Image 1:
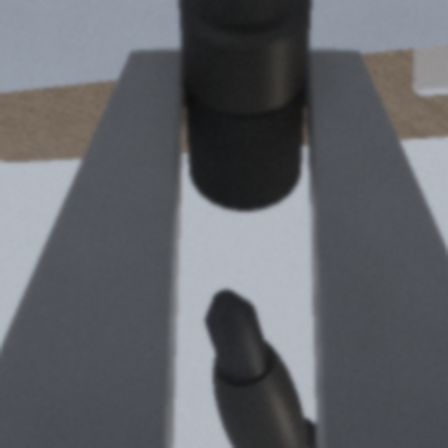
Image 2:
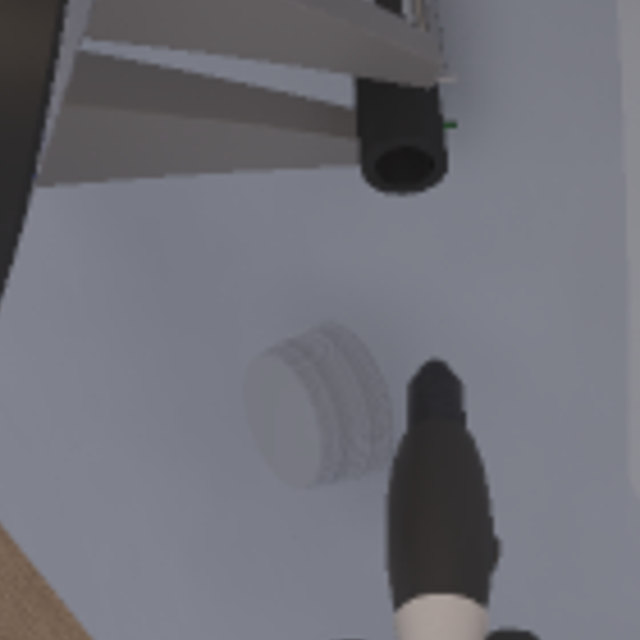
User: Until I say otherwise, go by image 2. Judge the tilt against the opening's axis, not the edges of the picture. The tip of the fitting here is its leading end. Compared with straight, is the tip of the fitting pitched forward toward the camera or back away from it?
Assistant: The tip is pitched back away from the camera.
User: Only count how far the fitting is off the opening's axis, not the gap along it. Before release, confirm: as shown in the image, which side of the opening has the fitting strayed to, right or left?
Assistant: Right
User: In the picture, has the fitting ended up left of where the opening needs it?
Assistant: No
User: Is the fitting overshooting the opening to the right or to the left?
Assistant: right
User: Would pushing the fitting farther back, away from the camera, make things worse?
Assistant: Yes
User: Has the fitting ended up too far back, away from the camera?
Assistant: Yes
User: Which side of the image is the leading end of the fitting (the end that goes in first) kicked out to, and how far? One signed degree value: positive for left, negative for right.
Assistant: -2.7°
